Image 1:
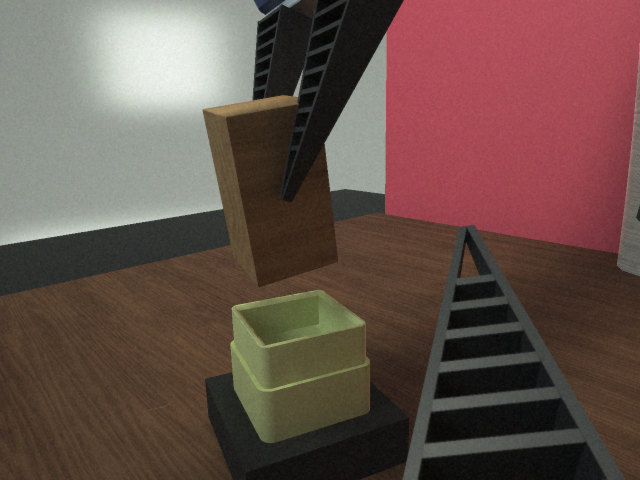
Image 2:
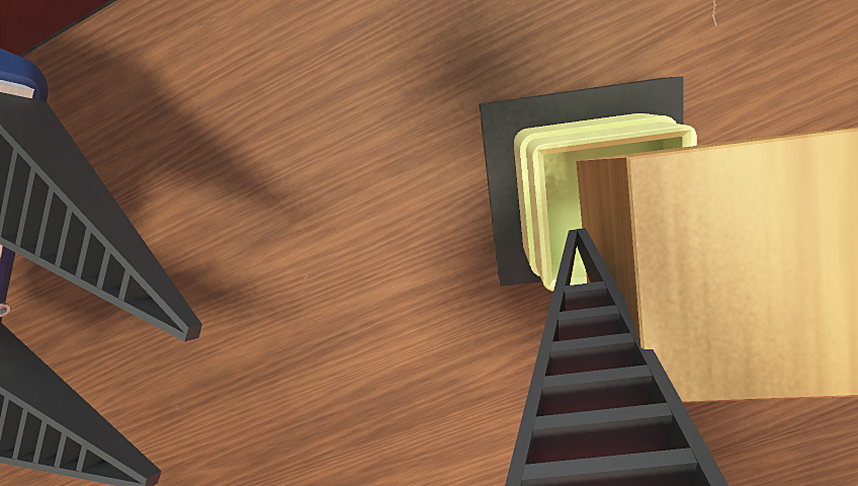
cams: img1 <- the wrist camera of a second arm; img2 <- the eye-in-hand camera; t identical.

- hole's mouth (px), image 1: (295, 314)
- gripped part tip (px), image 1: (283, 259)
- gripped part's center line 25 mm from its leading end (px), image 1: (275, 210)
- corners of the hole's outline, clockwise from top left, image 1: (238, 307), (318, 292), (358, 322), (266, 342)
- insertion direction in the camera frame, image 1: [0.03, 0.97, 0.25]
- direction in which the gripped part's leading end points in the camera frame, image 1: [0.12, 0.91, 0.39]
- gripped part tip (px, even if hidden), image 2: (652, 220)
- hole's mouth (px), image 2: (616, 213)
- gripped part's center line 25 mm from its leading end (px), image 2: (679, 232)
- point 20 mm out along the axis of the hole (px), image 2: (635, 228)
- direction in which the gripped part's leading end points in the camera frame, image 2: [0.18, -0.15, 0.97]
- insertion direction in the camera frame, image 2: [0.07, -0.28, 0.96]
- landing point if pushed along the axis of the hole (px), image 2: (623, 200)
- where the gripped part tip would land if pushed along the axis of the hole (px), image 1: (286, 314)
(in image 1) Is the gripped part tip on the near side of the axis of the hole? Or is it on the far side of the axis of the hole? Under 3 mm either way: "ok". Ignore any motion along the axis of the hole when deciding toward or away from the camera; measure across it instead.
ok
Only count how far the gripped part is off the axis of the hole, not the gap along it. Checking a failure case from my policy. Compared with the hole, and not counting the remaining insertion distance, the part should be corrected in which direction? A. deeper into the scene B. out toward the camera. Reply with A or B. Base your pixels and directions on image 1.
B
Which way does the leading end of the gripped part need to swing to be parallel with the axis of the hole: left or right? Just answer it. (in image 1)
left
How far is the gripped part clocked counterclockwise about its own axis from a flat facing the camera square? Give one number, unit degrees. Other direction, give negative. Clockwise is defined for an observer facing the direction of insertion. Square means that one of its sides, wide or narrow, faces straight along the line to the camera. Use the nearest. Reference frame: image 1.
+18
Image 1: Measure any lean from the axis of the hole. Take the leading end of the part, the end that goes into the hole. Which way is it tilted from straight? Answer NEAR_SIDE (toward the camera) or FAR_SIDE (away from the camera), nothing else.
FAR_SIDE
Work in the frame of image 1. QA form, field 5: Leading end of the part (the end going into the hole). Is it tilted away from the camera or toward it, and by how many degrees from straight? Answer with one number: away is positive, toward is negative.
8°
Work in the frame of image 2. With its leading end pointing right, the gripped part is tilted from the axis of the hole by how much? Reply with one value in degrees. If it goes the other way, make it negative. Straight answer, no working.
+6
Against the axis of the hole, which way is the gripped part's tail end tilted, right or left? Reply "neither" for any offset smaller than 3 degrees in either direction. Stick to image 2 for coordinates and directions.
left
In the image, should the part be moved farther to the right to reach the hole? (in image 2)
No
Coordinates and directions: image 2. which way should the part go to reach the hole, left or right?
left
